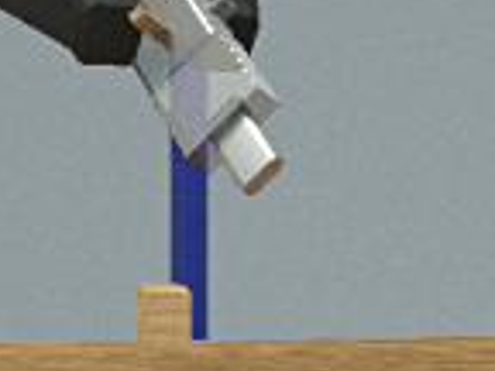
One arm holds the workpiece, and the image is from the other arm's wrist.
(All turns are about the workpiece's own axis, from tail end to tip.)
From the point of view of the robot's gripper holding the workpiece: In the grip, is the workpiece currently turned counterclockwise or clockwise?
Counterclockwise
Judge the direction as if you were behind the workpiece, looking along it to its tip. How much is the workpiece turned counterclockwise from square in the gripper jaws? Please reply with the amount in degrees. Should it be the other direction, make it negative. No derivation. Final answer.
+31
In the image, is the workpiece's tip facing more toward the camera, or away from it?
Toward
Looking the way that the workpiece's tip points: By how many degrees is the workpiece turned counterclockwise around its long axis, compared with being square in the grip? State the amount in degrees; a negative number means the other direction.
+31
